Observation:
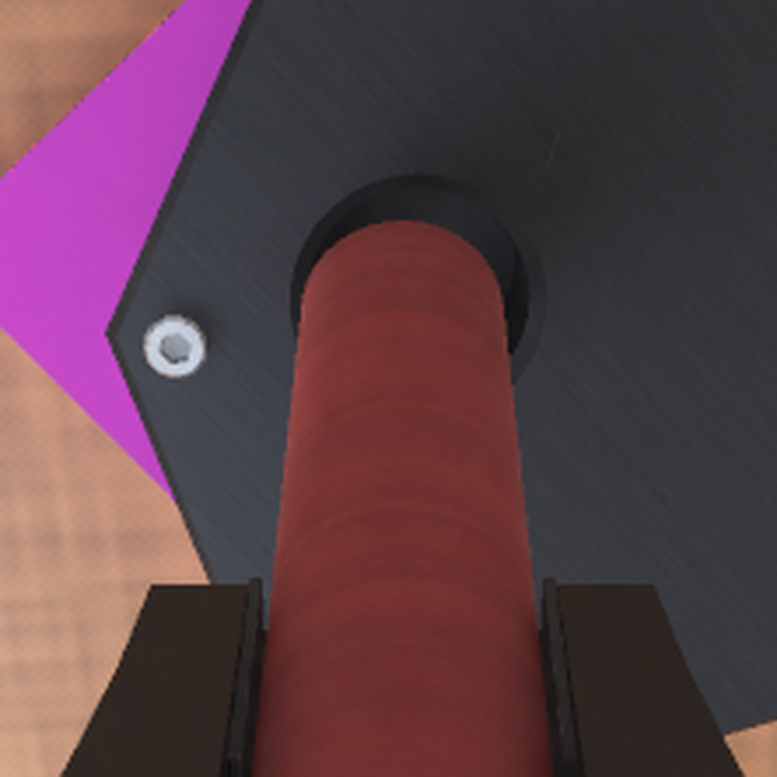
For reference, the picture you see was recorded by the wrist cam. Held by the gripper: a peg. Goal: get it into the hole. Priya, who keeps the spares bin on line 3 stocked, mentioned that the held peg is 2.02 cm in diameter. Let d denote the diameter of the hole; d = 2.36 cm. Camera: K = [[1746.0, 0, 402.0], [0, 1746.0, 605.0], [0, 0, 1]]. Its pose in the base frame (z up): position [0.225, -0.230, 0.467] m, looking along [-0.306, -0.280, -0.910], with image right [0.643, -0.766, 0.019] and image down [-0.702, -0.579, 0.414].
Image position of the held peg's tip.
(402, 316)
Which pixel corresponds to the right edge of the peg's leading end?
(503, 316)
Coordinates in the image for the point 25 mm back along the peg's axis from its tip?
(402, 441)
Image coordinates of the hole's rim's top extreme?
(418, 190)
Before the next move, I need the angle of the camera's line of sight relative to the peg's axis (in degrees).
26
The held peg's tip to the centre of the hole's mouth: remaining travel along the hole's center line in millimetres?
Unclear from nearly end-on: probably 0 to 13 mm. A look from the side would settle it.
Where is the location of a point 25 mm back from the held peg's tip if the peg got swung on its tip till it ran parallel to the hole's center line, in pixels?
(407, 391)
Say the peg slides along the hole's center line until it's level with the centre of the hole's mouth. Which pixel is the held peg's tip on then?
(400, 294)
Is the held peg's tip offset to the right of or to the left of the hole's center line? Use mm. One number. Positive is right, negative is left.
-1.8
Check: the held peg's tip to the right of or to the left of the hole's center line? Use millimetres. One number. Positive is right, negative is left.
-1.8
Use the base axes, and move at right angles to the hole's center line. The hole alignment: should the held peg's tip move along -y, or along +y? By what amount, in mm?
2.1 mm -y
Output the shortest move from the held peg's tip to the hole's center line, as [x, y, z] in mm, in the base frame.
[0.4, -2.1, 0.0]
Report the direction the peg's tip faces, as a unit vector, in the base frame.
[0.16, 0.11, -0.98]
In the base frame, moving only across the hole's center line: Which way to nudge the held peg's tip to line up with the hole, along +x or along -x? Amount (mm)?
0.4 mm +x
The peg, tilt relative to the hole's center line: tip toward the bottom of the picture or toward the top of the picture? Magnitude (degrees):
11 deg up
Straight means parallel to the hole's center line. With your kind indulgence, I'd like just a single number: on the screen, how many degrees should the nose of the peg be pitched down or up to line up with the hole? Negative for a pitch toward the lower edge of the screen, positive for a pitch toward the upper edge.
-11°
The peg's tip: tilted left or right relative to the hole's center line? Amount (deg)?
1 deg right
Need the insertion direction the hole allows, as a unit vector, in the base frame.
[0.00, 0.00, -1.00]
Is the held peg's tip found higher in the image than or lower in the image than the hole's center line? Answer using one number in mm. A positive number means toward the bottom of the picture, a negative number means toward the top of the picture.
-1.0
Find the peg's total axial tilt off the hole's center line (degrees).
11
